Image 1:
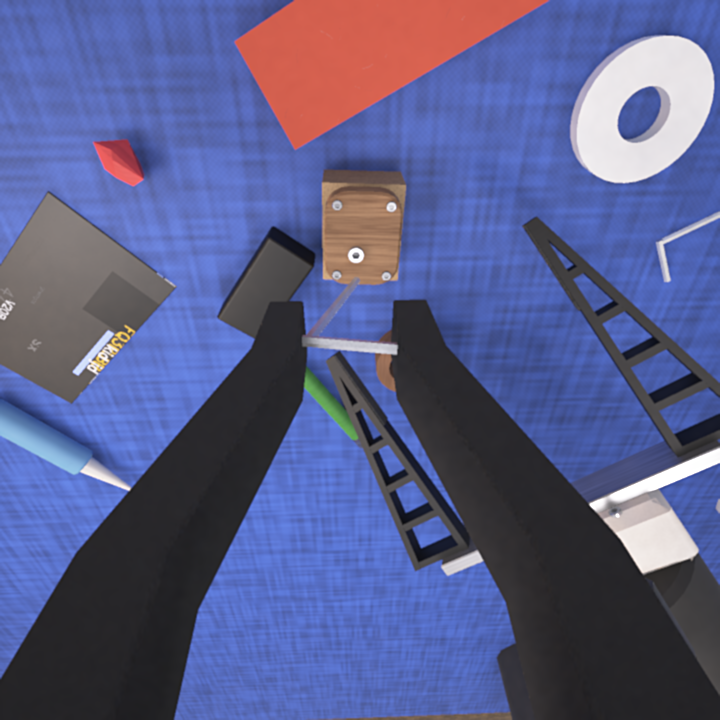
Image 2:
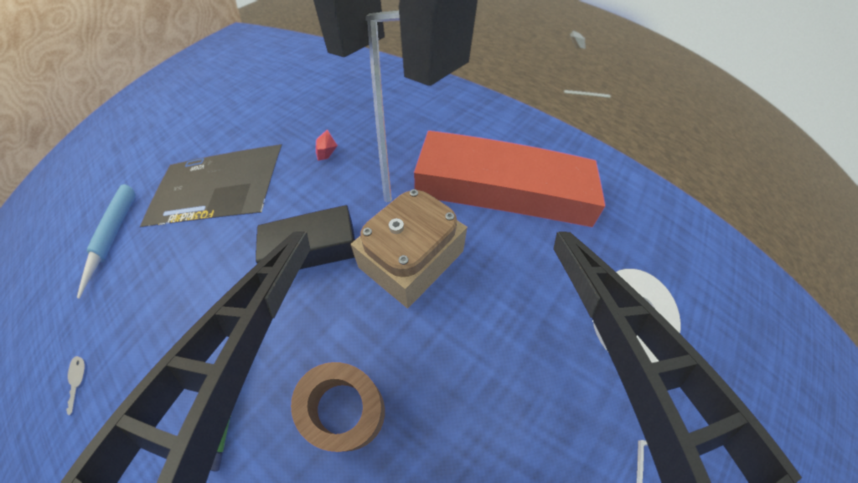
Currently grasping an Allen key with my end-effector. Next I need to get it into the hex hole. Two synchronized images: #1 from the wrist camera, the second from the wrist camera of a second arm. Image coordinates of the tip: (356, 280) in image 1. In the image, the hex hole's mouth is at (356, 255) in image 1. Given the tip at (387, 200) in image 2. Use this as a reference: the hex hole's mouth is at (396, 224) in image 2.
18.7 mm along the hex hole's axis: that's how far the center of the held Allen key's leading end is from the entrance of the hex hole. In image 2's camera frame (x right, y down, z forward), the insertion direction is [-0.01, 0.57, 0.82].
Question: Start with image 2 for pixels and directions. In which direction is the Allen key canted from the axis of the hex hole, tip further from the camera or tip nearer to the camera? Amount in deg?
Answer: 17° nearer
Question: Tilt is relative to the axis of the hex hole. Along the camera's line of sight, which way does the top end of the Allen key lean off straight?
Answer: Away from the camera
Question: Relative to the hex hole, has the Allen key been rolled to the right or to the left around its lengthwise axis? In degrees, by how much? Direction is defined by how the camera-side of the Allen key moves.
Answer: Can't tell exactly from this view: probably between 17° left and 17° right. A closer look or another angle would help.
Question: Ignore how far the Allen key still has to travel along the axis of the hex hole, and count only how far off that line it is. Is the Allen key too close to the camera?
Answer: Yes.
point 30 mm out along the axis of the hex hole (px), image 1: (357, 286)
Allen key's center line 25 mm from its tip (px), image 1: (343, 296)
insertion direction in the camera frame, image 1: [-0.03, -0.58, 0.81]
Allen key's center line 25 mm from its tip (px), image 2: (382, 143)
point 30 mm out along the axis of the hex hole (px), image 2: (390, 176)
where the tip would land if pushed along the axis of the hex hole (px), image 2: (391, 228)
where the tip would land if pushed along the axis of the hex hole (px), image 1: (355, 261)
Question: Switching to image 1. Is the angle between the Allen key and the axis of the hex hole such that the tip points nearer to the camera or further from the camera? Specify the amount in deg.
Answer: 13° further
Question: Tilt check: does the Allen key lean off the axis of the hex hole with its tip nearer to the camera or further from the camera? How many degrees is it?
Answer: 13° further
